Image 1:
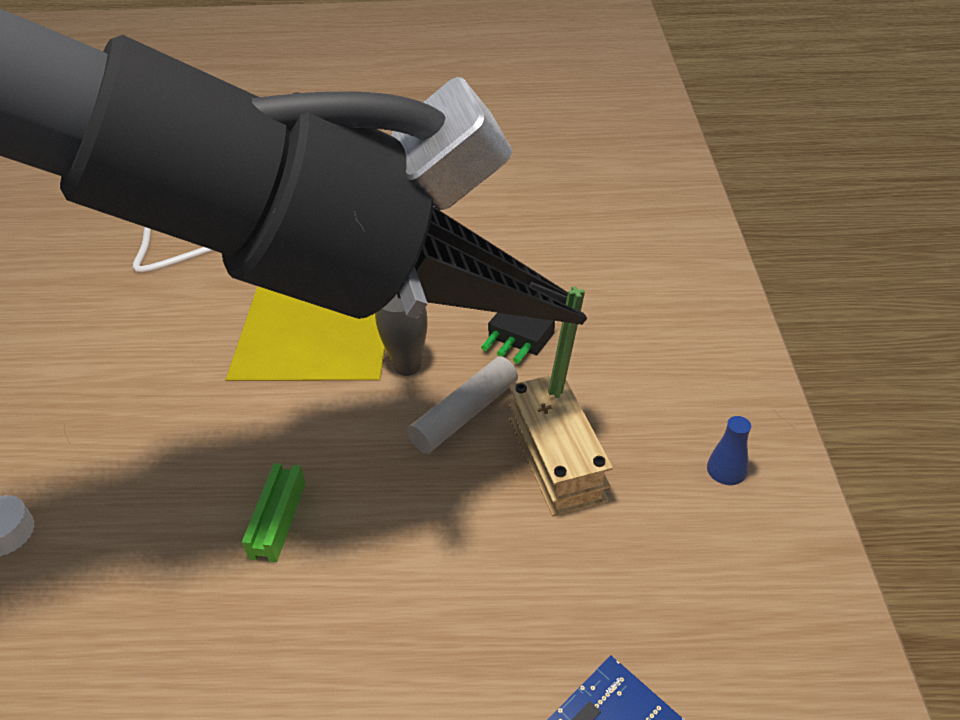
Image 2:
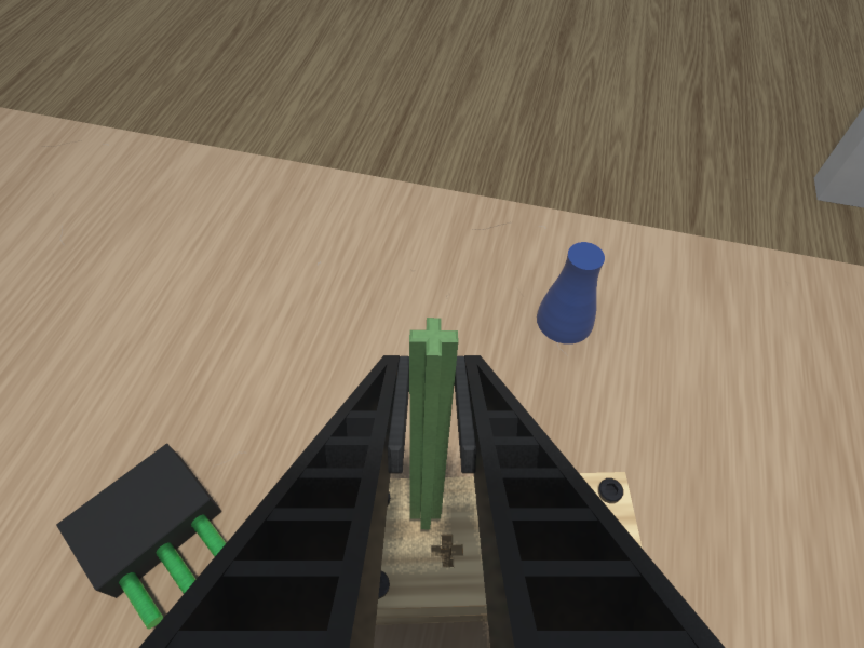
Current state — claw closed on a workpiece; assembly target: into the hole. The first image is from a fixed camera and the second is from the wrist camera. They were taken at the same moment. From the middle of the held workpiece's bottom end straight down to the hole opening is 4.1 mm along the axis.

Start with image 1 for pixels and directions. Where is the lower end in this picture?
[555, 393]
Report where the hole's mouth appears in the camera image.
[544, 408]
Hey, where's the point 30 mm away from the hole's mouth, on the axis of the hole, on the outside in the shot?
[546, 370]
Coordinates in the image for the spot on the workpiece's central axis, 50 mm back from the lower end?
[569, 328]
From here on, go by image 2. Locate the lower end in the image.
[425, 514]
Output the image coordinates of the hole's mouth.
[447, 550]
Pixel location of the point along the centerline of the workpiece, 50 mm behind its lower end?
[430, 415]
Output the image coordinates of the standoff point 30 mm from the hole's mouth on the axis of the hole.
[450, 517]
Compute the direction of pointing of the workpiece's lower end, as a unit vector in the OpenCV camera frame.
[-0.03, 0.65, 0.76]
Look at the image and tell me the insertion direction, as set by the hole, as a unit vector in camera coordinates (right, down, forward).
[0.00, 0.56, 0.83]
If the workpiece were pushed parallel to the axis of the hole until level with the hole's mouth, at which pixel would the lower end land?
[425, 519]
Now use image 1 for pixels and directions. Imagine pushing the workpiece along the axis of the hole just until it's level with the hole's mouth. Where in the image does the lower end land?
[554, 398]
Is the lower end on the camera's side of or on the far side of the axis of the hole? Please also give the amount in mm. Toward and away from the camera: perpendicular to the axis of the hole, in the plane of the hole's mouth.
Far side, 8.2 mm
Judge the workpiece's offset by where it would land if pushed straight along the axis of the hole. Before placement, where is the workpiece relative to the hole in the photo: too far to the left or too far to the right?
It's too far to the right.
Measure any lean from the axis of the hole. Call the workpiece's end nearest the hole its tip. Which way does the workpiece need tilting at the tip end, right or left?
Right
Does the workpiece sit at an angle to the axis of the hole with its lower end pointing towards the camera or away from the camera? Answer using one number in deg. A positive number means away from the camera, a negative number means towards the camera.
-0.7
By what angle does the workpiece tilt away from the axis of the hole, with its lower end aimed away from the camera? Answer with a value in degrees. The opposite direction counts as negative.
-0.7
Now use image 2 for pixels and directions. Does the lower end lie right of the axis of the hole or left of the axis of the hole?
Left
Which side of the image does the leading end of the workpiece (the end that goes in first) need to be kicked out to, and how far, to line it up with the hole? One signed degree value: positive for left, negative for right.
-1.6°
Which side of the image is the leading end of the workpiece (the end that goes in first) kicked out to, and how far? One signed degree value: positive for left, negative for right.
1.6°
